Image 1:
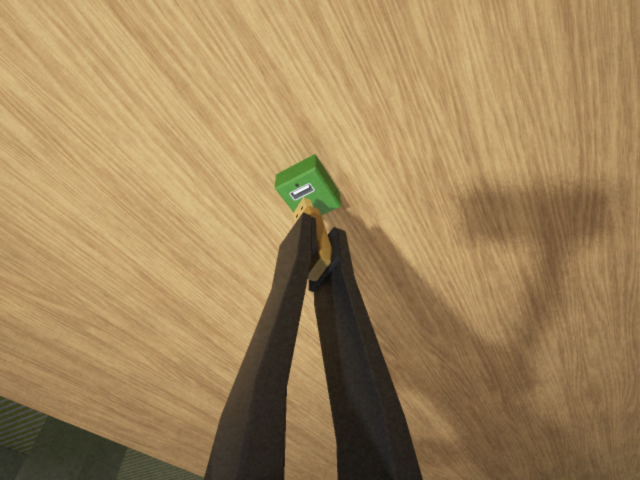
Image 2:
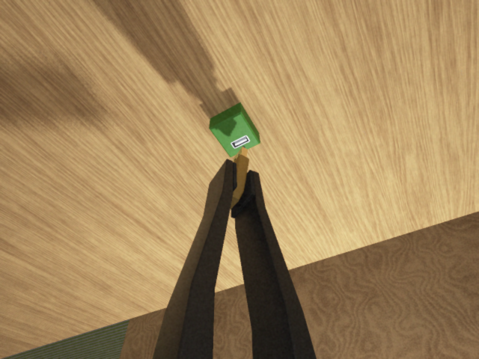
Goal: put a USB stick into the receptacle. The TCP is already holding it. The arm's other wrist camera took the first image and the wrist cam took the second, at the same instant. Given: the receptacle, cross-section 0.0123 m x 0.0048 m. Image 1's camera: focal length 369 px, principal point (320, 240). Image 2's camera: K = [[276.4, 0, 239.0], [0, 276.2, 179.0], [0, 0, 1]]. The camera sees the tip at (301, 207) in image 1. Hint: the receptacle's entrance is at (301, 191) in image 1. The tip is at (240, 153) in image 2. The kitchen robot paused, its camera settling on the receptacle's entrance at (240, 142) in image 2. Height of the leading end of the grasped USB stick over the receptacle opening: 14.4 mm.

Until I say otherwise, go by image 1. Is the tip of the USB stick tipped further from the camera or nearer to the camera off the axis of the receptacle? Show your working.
Tip at (301, 207)
30 mm back along its center line: (311, 243)
If it were straight, that would be at (300, 245)
The difference has a component of 1.8 px nearer to the camera
At about 1.62 px/mm, that's 1.8 / 1.62 = 1.1 mm
Its rear end leans asin(1.1 / 30) = 2° that way, so its tip points further from the camera
Answer: Further
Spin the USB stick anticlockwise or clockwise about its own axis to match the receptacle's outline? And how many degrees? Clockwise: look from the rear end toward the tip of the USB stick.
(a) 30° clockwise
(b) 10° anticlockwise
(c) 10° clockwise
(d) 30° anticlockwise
a
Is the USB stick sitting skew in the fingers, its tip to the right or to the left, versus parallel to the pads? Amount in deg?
7° left
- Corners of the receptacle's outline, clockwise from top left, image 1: (290, 193), (309, 183), (313, 190), (294, 199)
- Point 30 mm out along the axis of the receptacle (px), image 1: (301, 226)
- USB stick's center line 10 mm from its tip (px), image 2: (238, 162)
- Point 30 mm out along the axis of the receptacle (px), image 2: (241, 167)
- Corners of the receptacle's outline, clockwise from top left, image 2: (231, 143), (246, 135), (249, 140), (234, 147)
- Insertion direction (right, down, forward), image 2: [-0.02, -0.66, 0.75]
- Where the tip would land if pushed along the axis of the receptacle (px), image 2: (240, 142)
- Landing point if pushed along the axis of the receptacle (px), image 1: (301, 191)
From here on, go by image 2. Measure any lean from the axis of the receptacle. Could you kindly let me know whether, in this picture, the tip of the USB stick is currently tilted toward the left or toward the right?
The tip is tilted toward the right.
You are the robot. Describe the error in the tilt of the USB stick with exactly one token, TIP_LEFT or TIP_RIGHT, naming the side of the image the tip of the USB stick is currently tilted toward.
TIP_RIGHT
